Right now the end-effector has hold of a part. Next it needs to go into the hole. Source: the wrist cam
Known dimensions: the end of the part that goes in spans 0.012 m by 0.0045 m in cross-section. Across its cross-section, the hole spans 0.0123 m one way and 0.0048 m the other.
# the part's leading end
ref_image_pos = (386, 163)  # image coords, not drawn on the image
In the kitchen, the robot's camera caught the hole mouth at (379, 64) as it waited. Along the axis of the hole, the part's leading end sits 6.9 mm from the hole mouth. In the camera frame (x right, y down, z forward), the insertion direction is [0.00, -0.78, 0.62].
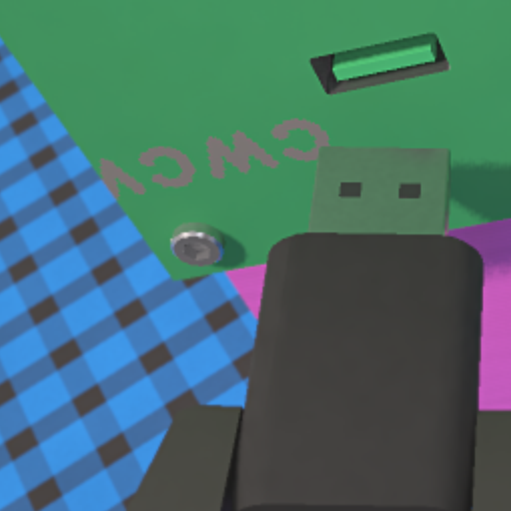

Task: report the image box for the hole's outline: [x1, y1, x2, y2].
[307, 31, 451, 95]
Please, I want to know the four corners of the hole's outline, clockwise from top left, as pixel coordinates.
(307, 58), (435, 31), (451, 69), (327, 95)
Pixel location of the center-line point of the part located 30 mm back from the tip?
(360, 426)
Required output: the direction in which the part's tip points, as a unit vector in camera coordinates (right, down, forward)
[0.00, -0.77, 0.64]
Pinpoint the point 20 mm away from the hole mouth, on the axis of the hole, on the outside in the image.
(364, 226)
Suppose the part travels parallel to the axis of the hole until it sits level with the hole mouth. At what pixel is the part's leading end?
(390, 110)
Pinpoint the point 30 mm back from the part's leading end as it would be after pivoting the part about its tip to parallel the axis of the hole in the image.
(363, 431)
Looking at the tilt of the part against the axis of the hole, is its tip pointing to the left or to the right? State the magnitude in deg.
Right, 0.5 degrees
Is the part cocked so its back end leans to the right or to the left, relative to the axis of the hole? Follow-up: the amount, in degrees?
Left, 0.5 degrees
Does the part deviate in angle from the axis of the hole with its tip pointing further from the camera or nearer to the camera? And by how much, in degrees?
Further, 1.3 degrees
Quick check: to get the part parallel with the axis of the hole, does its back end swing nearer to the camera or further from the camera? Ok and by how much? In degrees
Further, 1.3 degrees
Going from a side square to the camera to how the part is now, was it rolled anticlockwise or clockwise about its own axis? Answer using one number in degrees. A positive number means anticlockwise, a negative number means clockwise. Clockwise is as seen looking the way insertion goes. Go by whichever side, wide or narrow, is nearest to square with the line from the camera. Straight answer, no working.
+7.2
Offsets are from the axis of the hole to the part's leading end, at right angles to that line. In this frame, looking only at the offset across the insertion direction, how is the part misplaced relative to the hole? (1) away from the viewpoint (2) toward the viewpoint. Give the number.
1
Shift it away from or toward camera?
Toward
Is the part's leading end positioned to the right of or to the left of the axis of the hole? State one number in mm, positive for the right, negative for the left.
+1.4
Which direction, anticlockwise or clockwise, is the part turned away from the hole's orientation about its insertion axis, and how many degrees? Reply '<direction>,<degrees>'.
clockwise,16.5
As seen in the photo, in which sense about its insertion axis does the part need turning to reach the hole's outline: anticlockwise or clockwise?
anticlockwise
